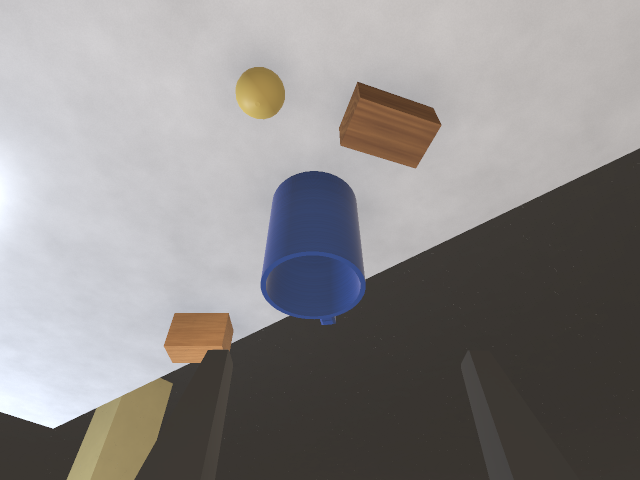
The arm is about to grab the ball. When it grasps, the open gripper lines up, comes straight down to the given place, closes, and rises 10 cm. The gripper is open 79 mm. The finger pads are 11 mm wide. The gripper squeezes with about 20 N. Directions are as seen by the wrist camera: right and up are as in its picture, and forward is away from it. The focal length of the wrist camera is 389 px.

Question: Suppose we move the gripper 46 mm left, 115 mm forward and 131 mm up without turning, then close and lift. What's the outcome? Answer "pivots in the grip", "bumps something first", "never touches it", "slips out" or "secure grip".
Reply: secure grip
